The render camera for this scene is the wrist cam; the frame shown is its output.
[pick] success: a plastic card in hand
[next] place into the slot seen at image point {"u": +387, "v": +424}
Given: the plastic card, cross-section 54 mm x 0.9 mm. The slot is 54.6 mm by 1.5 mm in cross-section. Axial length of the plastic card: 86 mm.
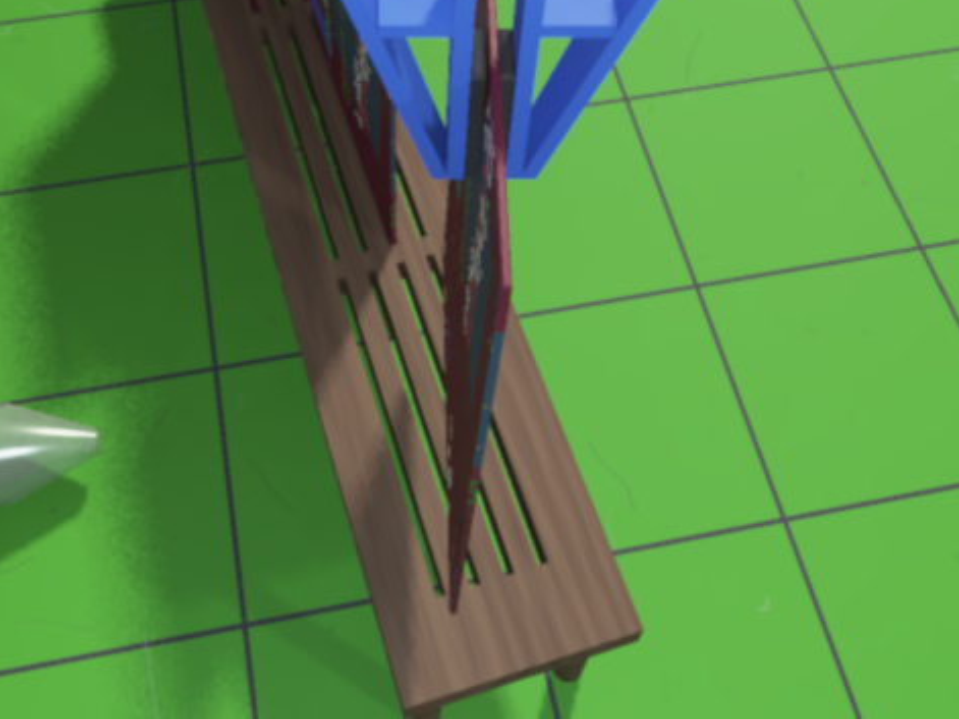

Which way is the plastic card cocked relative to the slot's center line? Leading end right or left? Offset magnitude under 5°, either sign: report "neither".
neither
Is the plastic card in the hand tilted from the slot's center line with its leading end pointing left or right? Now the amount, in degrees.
Left, 0.7°
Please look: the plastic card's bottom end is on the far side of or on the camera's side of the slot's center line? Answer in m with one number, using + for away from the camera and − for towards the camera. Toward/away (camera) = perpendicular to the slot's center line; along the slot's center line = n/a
-0.0056
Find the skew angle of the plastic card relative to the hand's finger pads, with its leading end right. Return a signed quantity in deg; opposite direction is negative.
-1.2
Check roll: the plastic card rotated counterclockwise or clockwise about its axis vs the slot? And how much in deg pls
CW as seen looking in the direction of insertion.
Clockwise, 17.1°
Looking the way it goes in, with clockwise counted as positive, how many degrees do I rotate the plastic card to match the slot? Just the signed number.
-17.1
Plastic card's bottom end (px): [448, 421]
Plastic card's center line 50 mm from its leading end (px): [469, 236]
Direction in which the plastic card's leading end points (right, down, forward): [-0.02, 0.61, 0.79]
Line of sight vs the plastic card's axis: 24.2°
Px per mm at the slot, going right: 6.4
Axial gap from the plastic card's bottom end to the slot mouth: 0.0148 m
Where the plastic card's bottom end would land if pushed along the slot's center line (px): [445, 461]
